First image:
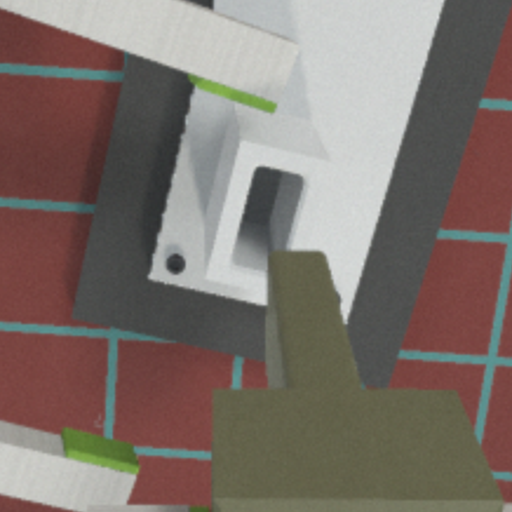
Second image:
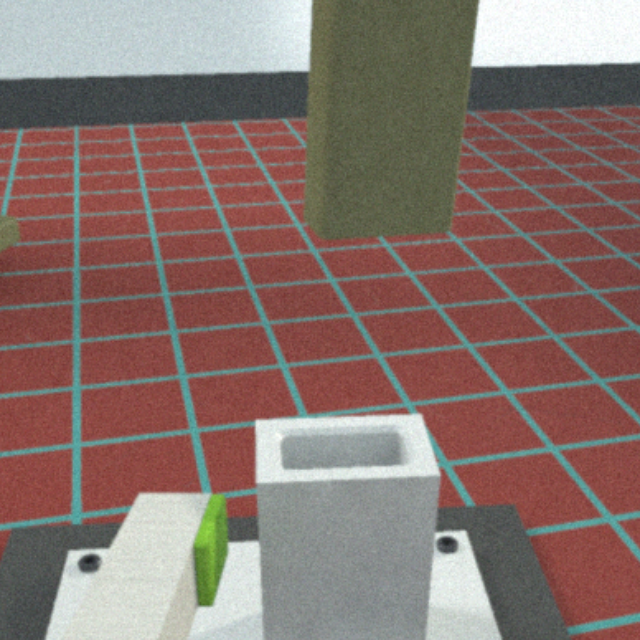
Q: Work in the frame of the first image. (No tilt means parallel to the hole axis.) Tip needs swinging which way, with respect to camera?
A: Away from the camera.
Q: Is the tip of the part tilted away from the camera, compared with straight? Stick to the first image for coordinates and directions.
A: No
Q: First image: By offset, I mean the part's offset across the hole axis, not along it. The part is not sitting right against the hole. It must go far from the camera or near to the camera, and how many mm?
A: Near to the camera, by 6.4 mm.
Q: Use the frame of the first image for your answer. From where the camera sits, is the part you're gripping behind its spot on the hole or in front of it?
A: Behind
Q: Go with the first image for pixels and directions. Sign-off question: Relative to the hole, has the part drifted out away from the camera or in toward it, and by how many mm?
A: Out away from the camera, 6.4 mm
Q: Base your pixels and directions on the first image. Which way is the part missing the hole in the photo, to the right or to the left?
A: It's missing it to the right.
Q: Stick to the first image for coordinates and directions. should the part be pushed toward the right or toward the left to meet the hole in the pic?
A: toward the left
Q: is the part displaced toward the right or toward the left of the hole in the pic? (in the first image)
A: toward the right
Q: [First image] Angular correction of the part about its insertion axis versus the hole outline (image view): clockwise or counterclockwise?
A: clockwise
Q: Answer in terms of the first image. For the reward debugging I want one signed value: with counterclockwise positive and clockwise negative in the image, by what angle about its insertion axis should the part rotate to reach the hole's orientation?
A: -14°
